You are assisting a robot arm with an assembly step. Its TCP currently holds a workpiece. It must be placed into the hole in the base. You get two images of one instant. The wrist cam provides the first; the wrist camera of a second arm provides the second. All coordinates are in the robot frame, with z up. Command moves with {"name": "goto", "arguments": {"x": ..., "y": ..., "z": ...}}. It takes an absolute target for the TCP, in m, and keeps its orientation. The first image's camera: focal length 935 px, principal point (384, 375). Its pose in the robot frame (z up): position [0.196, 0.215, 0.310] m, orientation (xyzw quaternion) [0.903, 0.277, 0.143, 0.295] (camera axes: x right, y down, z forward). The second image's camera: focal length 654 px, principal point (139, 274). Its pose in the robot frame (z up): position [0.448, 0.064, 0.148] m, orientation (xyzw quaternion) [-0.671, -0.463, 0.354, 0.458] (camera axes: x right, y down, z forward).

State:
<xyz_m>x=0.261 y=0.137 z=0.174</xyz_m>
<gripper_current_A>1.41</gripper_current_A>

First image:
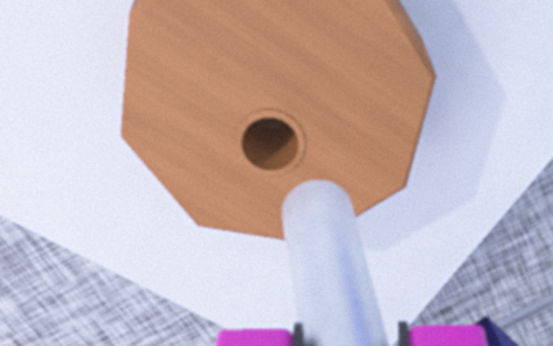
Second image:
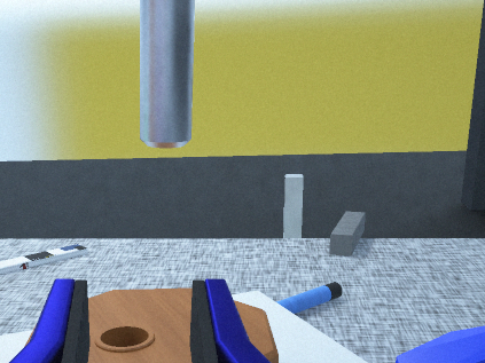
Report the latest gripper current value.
1.41 A
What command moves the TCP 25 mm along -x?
{"name": "goto", "arguments": {"x": 0.236, "y": 0.137, "z": 0.174}}
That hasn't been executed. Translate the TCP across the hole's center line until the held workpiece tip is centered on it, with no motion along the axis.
{"name": "goto", "arguments": {"x": 0.259, "y": 0.121, "z": 0.174}}
